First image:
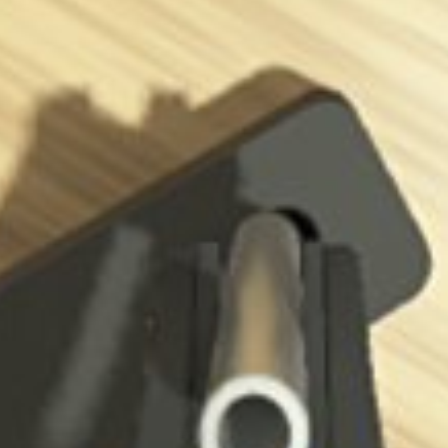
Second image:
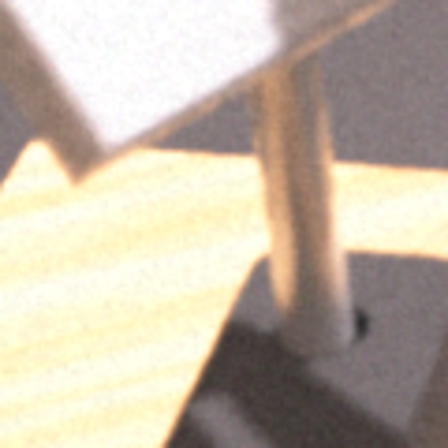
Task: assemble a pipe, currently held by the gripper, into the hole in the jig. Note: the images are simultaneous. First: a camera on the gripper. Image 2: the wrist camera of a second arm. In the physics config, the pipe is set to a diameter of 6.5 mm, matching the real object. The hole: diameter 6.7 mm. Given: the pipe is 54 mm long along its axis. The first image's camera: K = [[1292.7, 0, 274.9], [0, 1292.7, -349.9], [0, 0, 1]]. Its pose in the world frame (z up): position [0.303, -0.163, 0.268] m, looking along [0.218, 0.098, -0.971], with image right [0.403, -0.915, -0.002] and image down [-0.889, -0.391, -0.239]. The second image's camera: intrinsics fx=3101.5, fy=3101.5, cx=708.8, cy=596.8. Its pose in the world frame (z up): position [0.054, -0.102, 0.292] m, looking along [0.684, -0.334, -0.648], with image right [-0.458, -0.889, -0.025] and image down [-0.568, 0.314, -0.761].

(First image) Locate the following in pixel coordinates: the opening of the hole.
(286,243)
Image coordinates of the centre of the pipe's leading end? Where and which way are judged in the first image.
(266,246)
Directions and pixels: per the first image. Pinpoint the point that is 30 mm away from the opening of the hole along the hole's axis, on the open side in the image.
(289,323)
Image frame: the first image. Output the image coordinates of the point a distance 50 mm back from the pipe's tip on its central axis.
(255,413)
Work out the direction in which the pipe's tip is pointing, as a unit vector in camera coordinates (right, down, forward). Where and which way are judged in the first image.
[0.01, 0.24, 0.97]
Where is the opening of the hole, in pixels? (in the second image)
(332,325)
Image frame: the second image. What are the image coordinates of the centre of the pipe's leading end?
(318,334)
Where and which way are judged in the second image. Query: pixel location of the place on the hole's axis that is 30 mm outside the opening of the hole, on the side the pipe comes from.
(295,37)
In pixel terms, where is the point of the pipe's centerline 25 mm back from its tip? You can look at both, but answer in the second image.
(286,97)
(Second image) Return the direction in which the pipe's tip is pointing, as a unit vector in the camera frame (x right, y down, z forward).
[0.03, 0.76, 0.65]
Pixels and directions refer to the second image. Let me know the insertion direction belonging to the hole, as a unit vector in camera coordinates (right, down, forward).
[0.03, 0.76, 0.65]
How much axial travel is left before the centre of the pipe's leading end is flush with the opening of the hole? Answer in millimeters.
0 mm
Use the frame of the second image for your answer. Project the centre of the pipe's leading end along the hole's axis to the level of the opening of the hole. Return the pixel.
(318,336)
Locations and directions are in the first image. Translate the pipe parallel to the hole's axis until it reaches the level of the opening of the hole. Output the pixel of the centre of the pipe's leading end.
(266,246)
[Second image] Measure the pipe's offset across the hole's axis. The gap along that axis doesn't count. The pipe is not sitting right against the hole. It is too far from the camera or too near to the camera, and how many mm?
Too near to the camera, by 2 mm.
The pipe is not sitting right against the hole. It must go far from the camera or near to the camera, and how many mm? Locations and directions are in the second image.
Far from the camera, by 2 mm.
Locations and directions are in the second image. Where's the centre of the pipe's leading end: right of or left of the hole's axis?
Left
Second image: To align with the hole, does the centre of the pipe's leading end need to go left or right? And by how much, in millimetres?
Right, 1 mm
